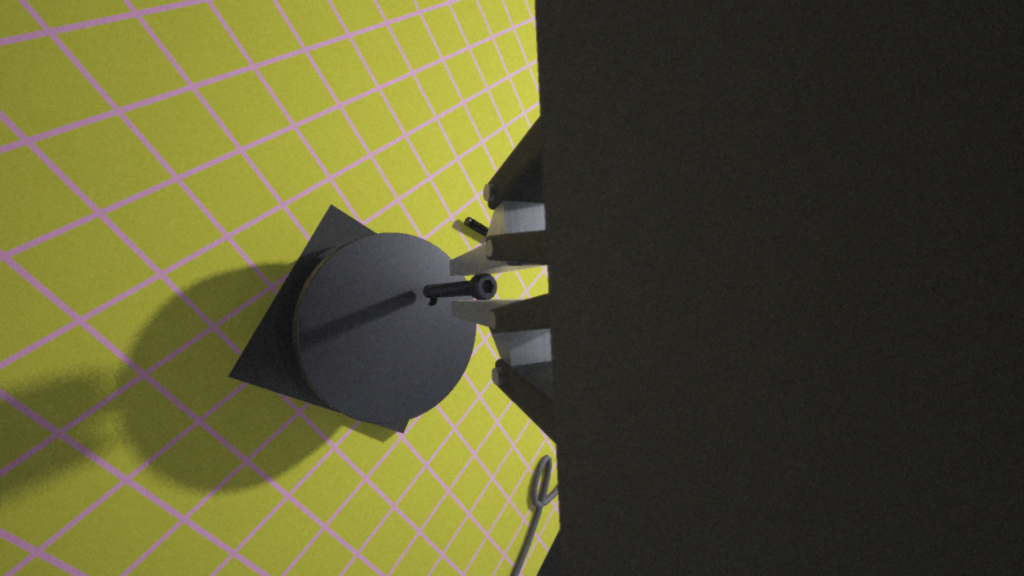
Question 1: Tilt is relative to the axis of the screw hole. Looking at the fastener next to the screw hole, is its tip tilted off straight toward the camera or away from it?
Its tip is tilted off away from the camera.
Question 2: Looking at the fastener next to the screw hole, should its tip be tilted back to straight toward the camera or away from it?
Its tip should be tilted back toward the camera.
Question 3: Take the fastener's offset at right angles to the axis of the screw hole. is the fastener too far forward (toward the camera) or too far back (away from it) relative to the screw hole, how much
too far forward, 3.9 mm
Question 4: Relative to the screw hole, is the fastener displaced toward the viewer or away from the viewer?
Toward the viewer
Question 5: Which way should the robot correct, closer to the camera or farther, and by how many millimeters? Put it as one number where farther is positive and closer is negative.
+3.9 mm
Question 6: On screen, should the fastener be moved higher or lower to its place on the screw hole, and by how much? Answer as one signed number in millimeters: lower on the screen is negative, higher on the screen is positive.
-3.2 mm
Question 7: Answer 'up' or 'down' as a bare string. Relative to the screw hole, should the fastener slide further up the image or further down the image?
down
